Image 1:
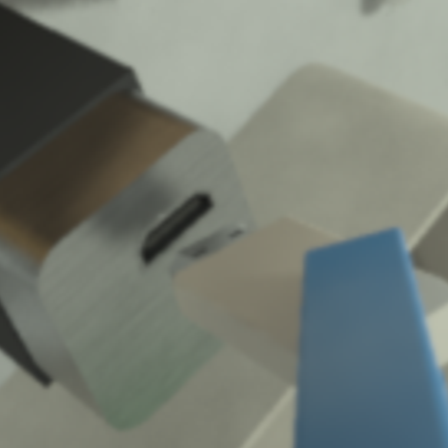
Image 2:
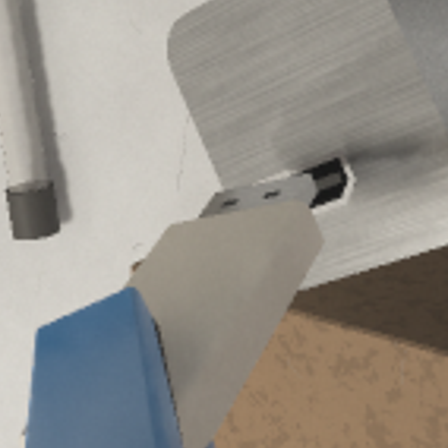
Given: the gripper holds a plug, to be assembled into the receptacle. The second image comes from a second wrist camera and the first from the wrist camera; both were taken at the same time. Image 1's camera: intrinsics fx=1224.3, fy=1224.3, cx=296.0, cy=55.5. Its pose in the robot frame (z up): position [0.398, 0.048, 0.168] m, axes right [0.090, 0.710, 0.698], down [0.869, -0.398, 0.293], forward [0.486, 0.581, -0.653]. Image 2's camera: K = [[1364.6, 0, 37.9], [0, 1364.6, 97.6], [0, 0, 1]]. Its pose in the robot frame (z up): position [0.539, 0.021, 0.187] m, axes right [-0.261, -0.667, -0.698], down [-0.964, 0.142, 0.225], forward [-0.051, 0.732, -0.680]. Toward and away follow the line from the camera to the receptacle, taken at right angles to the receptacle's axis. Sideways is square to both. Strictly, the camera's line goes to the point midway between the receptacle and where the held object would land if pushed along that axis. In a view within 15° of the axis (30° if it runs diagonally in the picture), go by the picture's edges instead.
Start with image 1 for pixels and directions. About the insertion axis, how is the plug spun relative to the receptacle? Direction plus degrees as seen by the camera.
CW 11°
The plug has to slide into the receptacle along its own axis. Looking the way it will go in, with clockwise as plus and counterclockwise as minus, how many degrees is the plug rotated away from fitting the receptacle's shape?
+11°
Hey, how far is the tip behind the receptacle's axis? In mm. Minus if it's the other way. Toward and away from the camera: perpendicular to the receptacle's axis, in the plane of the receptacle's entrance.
+1.2
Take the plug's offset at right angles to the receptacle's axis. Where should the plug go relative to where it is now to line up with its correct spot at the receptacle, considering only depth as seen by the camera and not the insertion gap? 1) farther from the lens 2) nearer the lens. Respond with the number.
2
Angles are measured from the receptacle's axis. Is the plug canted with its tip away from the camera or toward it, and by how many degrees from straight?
Tip away from the camera, 19°
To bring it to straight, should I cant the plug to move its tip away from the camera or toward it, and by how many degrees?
Tip toward the camera, 19°
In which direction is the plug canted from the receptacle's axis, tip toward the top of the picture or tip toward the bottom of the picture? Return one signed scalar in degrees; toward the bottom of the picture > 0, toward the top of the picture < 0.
+2
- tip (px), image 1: (209, 249)
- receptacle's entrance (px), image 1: (175, 224)
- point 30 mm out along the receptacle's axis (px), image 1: (316, 309)
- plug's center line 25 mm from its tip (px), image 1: (295, 294)
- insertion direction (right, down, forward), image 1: [-0.70, -0.29, 0.65]
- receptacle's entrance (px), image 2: (305, 190)
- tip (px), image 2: (269, 196)
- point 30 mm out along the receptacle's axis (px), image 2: (161, 259)
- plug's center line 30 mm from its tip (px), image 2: (179, 333)
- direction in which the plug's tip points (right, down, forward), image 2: [0.47, -0.46, 0.75]
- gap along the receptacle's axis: 7.3 mm
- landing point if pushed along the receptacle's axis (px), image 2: (301, 181)
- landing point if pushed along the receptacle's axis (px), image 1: (178, 231)
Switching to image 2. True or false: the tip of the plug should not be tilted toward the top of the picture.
True
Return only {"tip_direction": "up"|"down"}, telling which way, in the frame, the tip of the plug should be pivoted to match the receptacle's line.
{"tip_direction": "down"}
